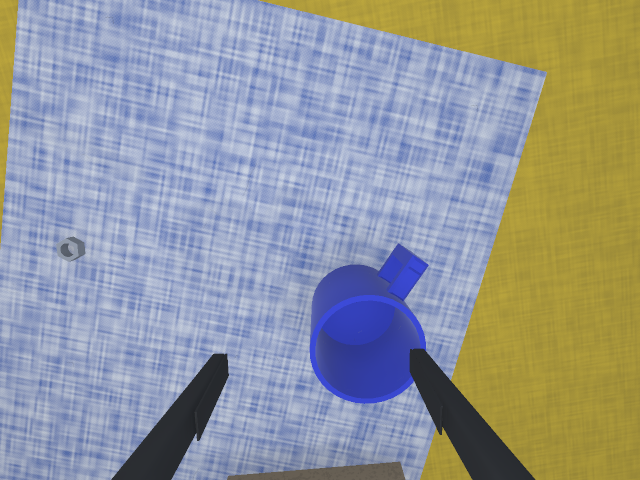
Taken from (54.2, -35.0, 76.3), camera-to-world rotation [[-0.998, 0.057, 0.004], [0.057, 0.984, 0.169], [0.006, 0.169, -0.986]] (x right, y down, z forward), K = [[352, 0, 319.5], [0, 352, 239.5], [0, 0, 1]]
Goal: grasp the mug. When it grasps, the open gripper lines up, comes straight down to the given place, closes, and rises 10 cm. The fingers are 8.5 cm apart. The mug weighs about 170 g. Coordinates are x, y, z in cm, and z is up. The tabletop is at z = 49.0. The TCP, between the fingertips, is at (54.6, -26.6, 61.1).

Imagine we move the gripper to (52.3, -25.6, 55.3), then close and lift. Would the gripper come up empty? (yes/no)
no

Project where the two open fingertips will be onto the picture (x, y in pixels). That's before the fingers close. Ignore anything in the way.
(289, 329) and (423, 326)
